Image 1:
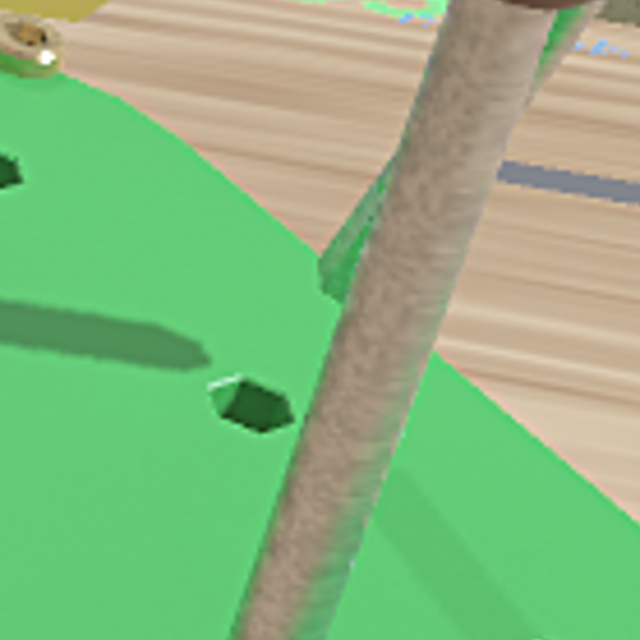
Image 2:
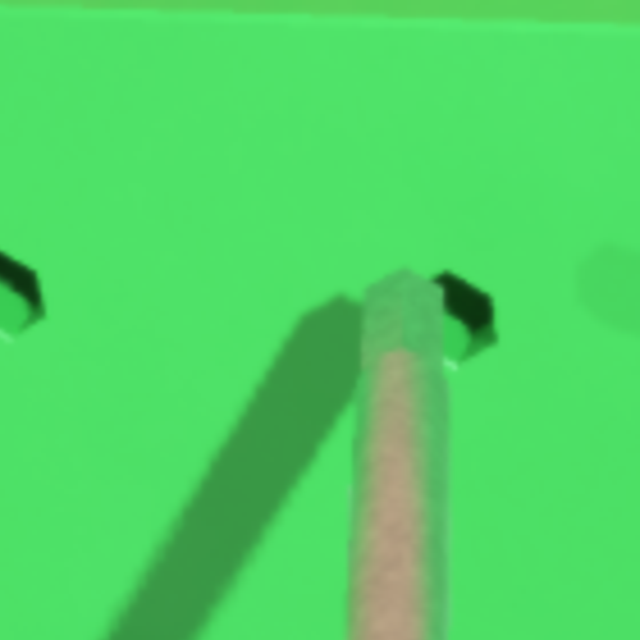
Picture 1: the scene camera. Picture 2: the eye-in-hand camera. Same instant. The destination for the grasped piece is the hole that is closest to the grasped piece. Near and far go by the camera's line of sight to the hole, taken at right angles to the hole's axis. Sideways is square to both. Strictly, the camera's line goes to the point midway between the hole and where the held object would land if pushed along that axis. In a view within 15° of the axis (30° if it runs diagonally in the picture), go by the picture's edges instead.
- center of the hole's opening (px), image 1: (251, 403)
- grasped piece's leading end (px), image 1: (347, 286)
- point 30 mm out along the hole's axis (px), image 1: (371, 45)
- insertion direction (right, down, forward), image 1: [-0.27, 0.80, 0.54]
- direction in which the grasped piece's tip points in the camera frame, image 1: [-0.43, 0.60, 0.67]
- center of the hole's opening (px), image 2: (450, 320)
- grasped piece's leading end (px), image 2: (404, 306)
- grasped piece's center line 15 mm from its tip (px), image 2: (401, 440)
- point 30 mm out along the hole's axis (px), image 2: (302, 585)
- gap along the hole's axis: 9.0 mm
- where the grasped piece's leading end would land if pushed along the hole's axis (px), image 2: (447, 233)
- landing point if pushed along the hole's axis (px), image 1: (311, 387)
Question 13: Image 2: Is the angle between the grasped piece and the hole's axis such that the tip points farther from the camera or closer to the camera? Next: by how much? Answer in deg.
9° farther
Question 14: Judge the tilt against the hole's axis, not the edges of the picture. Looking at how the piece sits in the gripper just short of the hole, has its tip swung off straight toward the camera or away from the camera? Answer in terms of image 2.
Its tip has swung 9° away from the camera.
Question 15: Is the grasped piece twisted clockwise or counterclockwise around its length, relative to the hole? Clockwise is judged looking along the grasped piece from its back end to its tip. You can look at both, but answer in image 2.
clockwise
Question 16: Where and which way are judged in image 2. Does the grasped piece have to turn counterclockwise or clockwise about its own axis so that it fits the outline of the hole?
counterclockwise
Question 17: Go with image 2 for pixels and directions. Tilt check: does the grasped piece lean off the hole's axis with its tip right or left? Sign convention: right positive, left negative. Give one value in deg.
-14
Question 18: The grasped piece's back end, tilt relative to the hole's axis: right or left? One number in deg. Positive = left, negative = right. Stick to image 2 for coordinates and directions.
-14
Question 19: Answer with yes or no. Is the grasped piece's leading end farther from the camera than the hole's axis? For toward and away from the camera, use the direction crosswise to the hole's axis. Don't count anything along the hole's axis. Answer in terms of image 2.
no
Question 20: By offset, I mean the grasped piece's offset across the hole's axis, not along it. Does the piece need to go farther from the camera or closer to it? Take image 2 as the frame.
Farther from the camera, by 5.0 mm.
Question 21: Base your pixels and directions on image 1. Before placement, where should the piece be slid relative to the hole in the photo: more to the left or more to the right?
It should be slid more to the left.
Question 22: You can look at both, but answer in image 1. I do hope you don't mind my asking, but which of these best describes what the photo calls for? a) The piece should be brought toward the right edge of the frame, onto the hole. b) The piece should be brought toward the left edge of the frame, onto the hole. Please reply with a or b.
b
